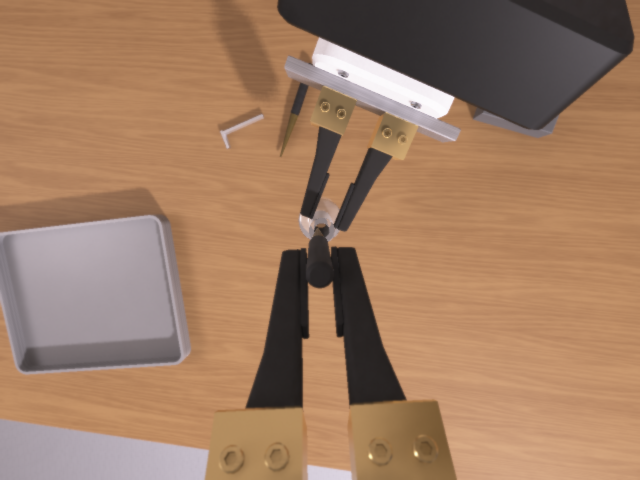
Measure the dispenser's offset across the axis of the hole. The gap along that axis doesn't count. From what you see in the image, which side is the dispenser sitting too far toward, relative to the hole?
The left

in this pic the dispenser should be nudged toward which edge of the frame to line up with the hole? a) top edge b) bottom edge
b
